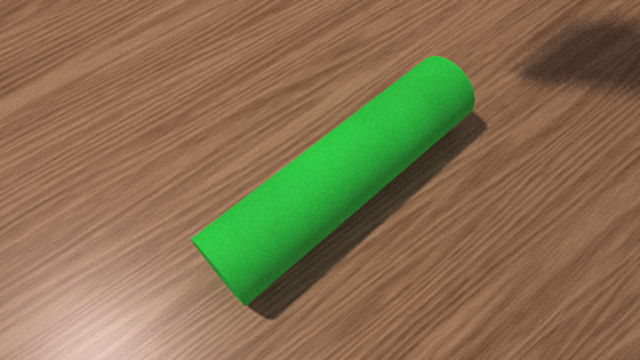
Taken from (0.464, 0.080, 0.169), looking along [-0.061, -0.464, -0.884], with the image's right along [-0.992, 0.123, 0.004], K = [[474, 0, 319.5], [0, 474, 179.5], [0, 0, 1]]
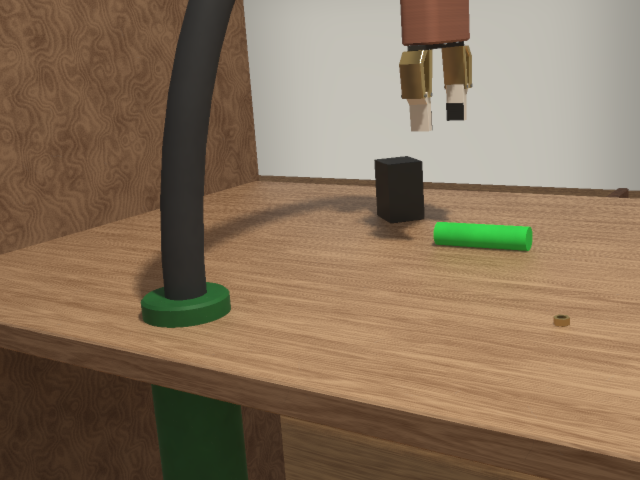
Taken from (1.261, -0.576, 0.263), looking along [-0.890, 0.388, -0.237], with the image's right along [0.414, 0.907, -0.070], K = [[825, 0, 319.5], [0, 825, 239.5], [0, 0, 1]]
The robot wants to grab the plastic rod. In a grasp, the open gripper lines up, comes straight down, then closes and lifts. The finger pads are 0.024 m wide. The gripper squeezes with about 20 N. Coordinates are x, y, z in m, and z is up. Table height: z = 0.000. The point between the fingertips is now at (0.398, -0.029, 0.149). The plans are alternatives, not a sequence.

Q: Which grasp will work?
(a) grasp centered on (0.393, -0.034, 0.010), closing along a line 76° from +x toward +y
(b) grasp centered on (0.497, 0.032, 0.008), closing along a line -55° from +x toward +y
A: (b)

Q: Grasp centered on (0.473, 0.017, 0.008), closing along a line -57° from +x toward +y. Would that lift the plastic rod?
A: Yes

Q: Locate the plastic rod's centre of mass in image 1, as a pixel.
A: (343, 170)

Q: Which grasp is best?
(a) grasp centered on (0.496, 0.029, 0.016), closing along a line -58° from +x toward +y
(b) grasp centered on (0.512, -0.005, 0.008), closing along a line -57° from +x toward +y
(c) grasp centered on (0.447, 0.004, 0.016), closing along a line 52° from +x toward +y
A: (a)

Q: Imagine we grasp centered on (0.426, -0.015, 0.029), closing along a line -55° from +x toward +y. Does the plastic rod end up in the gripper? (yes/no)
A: no

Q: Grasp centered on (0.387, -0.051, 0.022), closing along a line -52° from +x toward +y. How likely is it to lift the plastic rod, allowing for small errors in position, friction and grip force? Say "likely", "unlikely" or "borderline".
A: unlikely

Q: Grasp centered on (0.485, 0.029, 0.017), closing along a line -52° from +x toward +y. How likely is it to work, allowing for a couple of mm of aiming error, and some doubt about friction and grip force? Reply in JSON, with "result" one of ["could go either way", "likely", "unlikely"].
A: {"result": "likely"}

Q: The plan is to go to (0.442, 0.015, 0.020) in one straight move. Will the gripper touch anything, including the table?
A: No

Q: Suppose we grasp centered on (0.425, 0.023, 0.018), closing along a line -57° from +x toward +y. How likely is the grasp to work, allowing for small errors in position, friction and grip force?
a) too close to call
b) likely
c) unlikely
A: a

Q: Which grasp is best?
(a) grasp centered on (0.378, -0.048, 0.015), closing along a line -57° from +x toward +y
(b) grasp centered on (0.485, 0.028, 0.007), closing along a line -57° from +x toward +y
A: (b)

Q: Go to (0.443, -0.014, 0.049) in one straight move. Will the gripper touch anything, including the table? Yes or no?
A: No
